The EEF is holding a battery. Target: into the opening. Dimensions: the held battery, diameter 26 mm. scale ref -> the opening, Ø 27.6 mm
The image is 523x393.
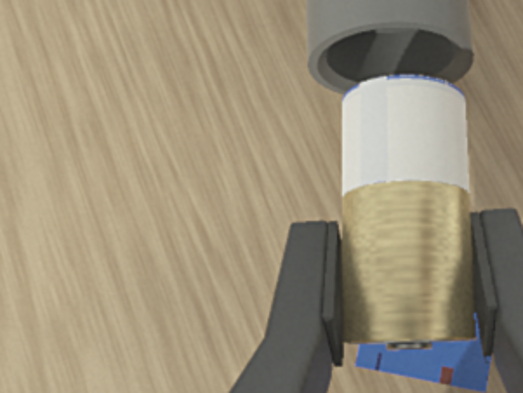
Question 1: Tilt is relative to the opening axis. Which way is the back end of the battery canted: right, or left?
It's canted left.
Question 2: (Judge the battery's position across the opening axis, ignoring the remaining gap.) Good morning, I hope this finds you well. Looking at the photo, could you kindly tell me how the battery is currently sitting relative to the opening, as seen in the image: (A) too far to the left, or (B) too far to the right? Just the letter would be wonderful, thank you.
B
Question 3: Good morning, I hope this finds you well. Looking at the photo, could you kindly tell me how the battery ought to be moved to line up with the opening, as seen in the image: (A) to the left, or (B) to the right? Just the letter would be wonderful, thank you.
A
